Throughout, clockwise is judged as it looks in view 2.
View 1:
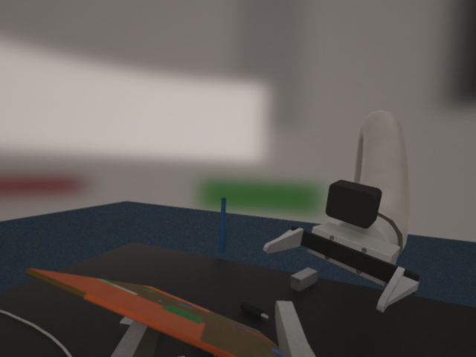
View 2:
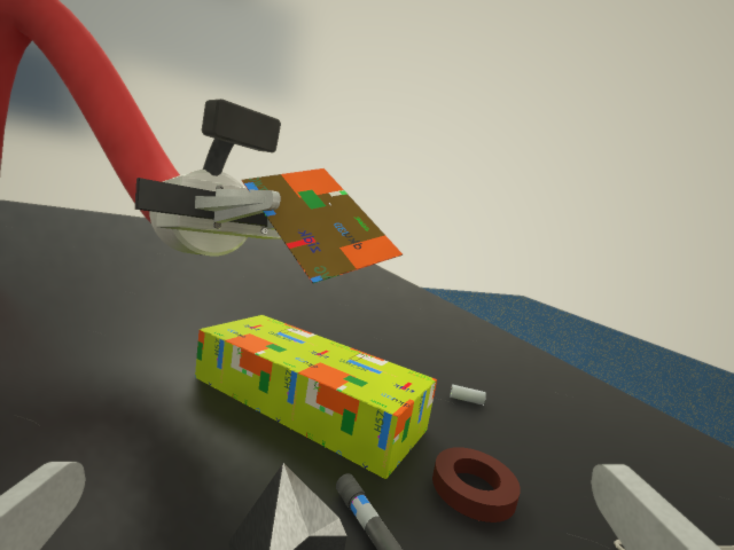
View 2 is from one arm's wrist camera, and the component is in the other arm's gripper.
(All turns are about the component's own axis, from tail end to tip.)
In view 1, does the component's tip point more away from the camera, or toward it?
away
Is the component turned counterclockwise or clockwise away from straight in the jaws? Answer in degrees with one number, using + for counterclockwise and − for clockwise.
20
